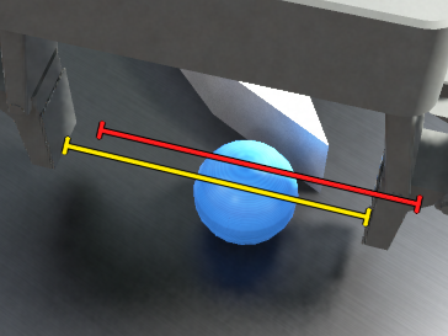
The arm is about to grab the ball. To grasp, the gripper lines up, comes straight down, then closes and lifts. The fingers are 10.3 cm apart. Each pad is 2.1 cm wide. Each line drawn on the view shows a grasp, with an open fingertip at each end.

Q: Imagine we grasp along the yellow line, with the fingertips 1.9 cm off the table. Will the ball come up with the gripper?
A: Yes.
